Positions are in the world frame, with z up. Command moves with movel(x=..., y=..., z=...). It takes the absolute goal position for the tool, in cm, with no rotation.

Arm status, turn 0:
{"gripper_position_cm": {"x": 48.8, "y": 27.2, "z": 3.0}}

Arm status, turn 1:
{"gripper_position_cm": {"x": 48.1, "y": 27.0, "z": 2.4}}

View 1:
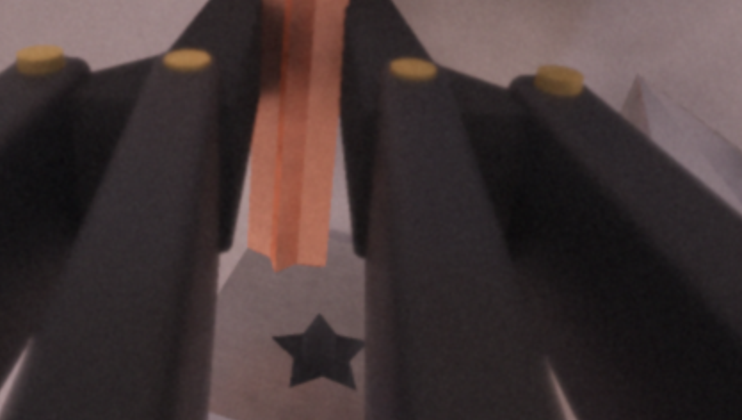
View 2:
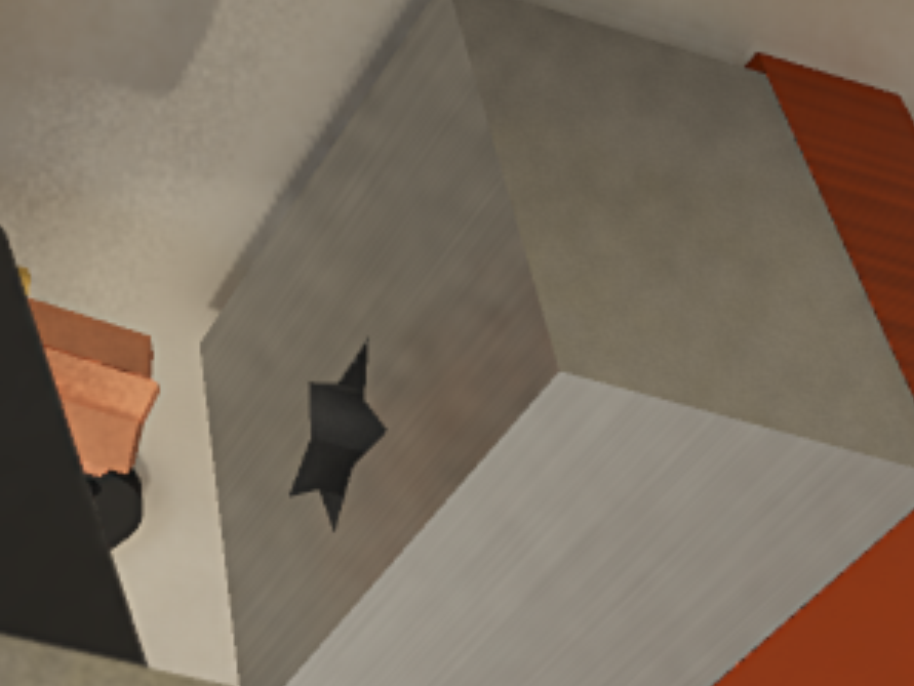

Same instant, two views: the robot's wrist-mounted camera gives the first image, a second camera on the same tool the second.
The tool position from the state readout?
{"x": 48.1, "y": 27.0, "z": 2.4}
